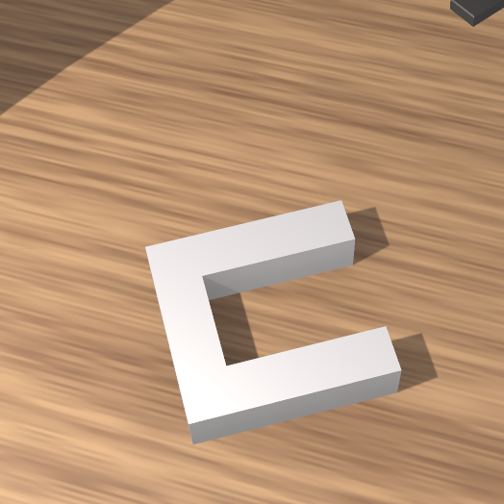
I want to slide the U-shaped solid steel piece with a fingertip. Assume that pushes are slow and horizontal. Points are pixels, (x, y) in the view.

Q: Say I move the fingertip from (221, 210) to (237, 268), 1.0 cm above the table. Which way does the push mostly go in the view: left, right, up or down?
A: down

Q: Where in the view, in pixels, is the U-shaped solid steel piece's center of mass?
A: (254, 322)

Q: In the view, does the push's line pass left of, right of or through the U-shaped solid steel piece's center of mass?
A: Through it

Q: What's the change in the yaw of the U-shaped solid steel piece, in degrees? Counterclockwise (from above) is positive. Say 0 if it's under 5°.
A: 0
